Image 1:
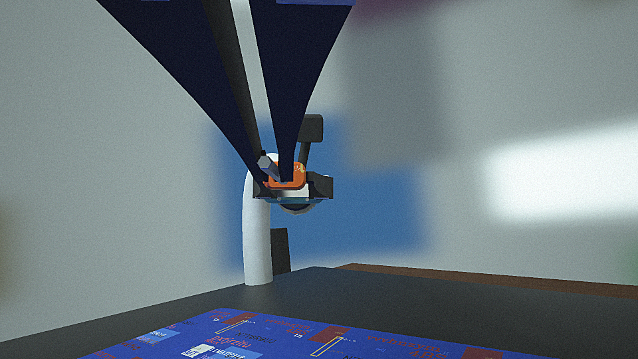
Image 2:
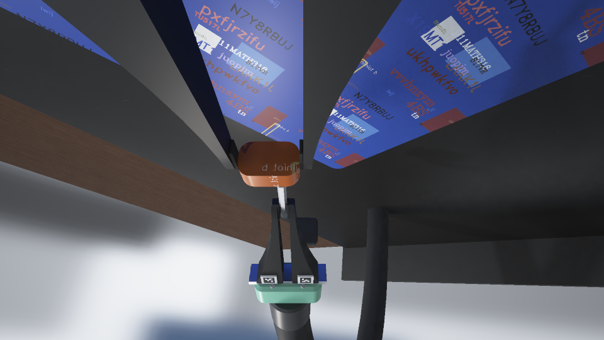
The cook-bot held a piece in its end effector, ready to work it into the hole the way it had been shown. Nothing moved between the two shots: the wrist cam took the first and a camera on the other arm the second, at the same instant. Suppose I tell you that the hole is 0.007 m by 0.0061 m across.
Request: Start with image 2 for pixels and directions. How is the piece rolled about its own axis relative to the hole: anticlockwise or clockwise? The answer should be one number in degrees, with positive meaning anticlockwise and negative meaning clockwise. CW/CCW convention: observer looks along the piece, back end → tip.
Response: 2

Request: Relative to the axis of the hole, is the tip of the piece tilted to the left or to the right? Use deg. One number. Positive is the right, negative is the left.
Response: 2

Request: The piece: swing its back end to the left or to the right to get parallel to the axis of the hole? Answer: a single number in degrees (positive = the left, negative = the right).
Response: -2

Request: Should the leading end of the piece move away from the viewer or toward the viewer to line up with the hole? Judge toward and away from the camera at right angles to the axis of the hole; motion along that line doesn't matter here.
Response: toward

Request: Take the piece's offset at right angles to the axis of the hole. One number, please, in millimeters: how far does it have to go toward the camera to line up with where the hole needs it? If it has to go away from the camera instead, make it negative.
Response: +3.3 mm
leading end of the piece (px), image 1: (283, 180)
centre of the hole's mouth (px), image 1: (277, 178)
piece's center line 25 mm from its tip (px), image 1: (279, 175)
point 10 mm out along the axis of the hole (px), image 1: (275, 176)
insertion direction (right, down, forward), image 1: [-0.03, 0.08, 1.00]
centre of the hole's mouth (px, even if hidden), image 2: (263, 167)
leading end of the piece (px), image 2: (281, 184)
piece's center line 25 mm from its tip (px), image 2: (282, 196)
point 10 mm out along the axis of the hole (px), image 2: (265, 174)
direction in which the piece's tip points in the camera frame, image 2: [0.03, -0.42, -0.91]
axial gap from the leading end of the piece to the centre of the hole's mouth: 37.8 mm
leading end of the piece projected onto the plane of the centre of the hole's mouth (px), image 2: (277, 159)
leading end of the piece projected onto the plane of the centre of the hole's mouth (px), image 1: (287, 185)
